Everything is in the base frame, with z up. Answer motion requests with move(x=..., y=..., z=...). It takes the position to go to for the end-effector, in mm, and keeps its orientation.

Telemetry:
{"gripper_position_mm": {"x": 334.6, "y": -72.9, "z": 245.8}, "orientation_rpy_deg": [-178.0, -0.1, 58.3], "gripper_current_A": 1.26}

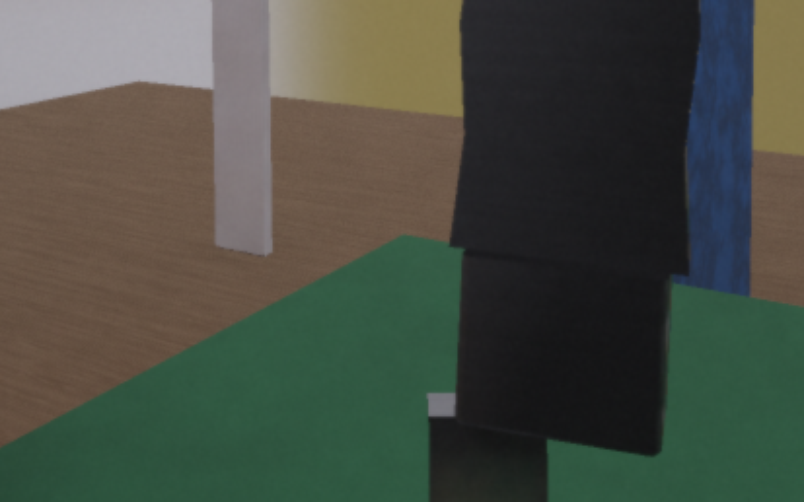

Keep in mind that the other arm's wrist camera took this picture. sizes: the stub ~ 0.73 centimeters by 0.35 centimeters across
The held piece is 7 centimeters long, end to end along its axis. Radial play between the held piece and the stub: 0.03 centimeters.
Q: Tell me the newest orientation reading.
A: [-178.0, -0.1, 58.3]
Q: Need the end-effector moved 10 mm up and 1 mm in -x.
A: move(x=333.6, y=-72.9, z=255.8)
